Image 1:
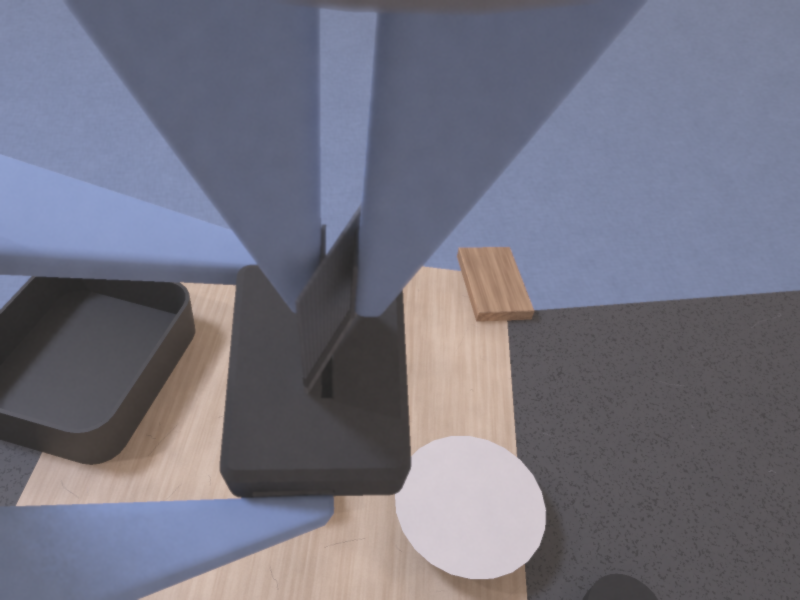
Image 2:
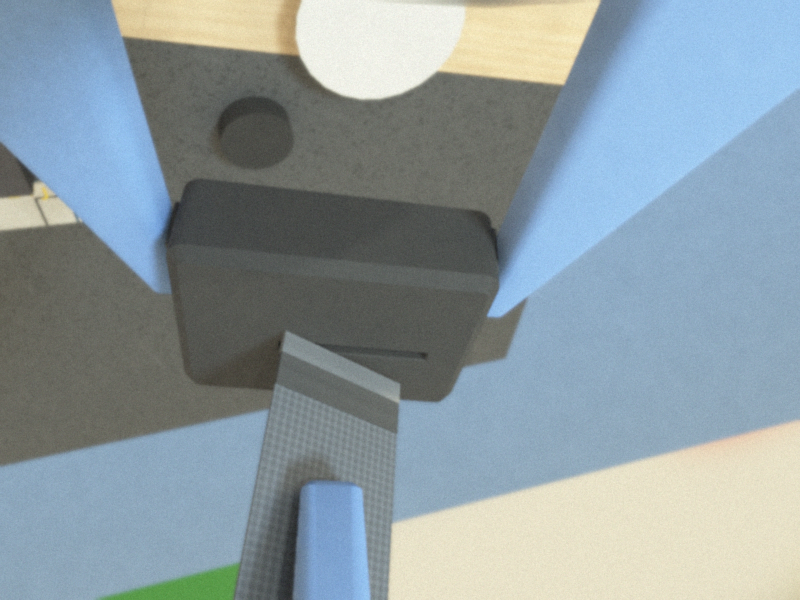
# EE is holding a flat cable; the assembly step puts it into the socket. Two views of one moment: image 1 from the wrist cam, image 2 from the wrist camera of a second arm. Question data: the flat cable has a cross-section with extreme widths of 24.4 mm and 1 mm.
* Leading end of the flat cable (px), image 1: (335, 346)
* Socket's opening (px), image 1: (327, 342)
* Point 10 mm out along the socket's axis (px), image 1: (327, 322)
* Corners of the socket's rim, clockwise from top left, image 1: (322, 291), (332, 291), (331, 397), (321, 397)
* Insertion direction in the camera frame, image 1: [-0.10, 0.48, 0.87]
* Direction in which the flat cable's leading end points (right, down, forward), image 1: [-0.09, 0.43, 0.90]
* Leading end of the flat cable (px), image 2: (344, 359)
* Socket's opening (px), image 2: (353, 351)
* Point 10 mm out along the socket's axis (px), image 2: (351, 402)
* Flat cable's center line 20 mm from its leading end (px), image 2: (331, 467)
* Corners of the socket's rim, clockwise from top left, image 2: (278, 341), (427, 353), (424, 360), (277, 348)
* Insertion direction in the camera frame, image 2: [-0.01, -0.79, 0.61]
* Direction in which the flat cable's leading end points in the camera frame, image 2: [0.05, -0.78, 0.62]
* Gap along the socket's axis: 1 mm
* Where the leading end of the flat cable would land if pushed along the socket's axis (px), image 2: (344, 355)
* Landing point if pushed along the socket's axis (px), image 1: (335, 347)
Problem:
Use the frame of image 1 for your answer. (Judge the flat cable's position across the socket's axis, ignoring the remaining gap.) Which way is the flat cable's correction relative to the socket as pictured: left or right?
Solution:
Left
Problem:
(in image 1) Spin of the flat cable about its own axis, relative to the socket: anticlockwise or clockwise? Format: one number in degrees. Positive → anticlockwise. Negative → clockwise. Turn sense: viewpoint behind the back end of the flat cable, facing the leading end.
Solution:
-30
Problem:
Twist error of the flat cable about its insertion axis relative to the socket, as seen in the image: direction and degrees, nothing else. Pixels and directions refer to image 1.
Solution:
clockwise 30°
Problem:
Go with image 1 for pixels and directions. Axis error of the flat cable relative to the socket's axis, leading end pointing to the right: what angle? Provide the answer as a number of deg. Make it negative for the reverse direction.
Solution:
0
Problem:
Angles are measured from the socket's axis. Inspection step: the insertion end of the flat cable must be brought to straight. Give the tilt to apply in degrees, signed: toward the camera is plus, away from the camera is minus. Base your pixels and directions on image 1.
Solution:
3°
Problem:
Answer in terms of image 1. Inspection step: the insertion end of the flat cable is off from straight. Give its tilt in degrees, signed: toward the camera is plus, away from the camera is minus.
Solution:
-3°
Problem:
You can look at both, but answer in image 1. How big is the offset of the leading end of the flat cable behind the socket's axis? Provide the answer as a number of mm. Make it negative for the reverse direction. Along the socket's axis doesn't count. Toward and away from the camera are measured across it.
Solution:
-1
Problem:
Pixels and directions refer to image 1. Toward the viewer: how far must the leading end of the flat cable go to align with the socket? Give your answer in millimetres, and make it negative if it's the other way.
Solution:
-1
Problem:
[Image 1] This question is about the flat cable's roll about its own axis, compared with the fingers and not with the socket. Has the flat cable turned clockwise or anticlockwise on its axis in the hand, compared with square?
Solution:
Clockwise
